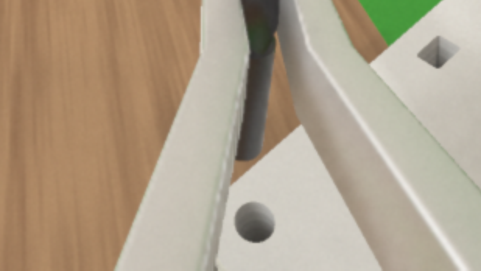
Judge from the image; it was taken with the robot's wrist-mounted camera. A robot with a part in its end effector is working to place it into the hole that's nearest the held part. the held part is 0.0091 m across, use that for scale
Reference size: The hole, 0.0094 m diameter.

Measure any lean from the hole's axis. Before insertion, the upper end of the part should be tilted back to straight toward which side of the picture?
Left
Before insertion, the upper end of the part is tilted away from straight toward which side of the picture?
Right
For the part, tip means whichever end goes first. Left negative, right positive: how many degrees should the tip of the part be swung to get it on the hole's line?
10°
